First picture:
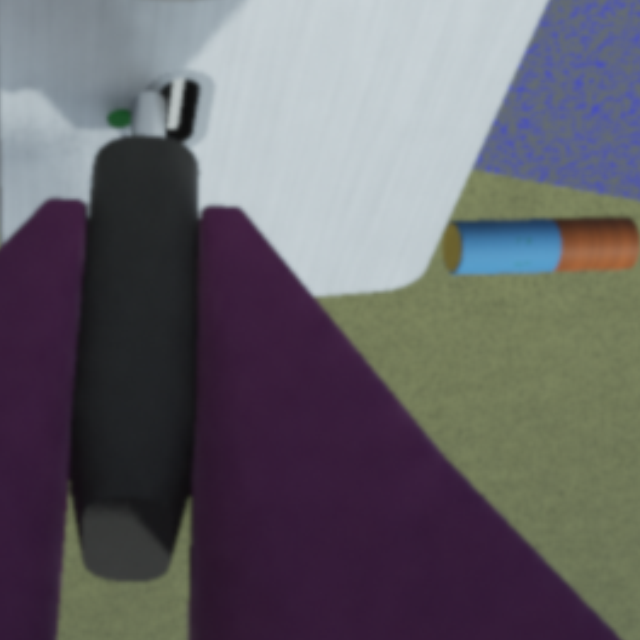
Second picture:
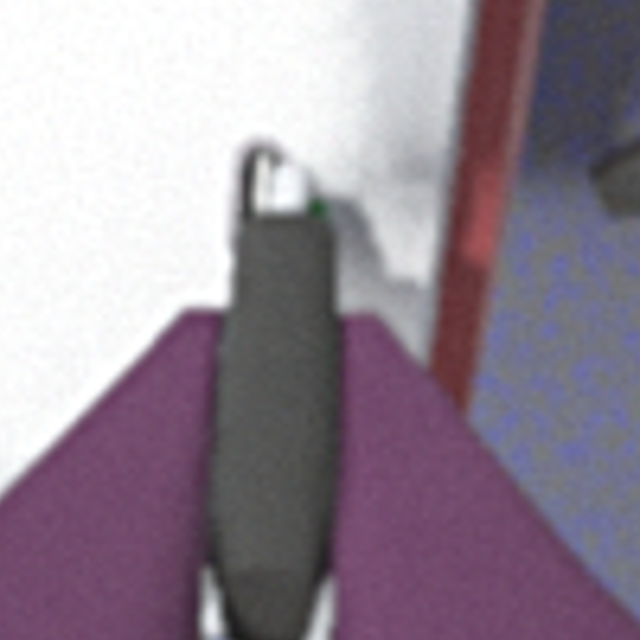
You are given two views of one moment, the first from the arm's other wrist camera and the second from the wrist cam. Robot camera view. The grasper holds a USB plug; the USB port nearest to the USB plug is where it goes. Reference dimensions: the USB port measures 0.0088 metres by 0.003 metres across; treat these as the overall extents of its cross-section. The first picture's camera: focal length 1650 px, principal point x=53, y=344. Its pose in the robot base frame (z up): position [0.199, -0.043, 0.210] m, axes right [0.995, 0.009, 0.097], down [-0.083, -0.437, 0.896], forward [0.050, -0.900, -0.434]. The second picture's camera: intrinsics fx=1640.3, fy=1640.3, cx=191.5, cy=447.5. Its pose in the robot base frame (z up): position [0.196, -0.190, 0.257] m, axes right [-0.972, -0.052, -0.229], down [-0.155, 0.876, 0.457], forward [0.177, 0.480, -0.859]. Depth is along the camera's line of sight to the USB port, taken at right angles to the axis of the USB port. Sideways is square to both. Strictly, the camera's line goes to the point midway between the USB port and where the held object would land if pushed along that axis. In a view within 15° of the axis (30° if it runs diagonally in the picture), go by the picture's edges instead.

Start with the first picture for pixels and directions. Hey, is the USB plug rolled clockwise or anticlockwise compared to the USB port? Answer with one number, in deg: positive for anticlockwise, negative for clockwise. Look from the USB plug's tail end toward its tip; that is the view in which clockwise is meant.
1
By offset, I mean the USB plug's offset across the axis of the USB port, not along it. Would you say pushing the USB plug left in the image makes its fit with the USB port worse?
Yes
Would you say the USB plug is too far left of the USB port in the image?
Yes
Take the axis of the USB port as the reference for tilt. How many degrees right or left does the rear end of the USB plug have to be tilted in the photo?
7° right.
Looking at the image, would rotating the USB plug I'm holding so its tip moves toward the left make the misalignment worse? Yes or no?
No
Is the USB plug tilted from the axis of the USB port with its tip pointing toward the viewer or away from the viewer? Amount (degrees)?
Away, 19 deg
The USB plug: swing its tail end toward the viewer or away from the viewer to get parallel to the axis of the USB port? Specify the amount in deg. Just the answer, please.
Away, 19 deg
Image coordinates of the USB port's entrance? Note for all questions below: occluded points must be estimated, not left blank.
x=176, y=112
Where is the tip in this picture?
x=147, y=133
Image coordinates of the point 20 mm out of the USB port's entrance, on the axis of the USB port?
x=213, y=350
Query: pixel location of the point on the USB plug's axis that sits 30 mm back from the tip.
x=132, y=436
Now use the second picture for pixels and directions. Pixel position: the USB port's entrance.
x=258, y=203
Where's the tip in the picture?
x=287, y=208
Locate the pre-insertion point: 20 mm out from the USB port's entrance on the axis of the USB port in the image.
x=199, y=304
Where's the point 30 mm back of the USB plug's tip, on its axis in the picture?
x=272, y=509
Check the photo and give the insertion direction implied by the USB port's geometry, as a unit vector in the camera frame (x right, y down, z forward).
[0.23, -0.46, 0.86]
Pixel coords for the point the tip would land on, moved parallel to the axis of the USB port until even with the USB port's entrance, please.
x=290, y=202
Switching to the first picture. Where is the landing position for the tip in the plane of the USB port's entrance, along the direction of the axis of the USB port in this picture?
x=145, y=118
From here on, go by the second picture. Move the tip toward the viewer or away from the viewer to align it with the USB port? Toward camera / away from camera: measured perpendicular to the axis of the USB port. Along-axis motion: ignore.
Away
